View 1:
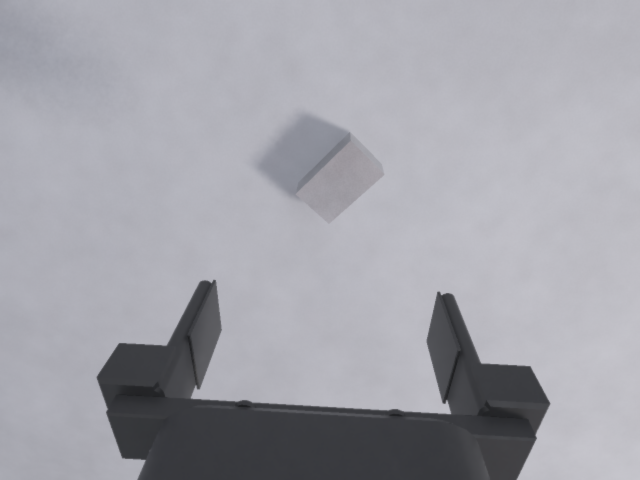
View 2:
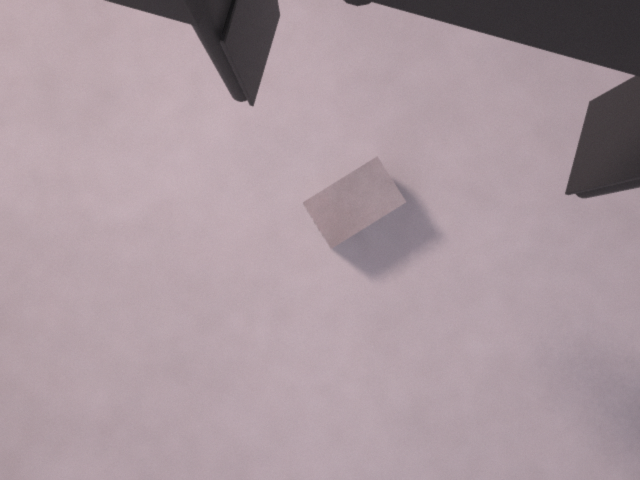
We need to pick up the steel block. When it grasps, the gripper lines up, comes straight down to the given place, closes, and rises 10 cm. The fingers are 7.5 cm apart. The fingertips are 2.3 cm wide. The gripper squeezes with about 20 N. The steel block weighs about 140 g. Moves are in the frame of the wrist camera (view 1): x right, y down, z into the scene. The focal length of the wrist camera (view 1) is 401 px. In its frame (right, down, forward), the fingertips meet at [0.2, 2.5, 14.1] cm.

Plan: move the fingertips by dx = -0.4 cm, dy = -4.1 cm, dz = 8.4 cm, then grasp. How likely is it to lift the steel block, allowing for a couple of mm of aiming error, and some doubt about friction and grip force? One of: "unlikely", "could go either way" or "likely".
unlikely
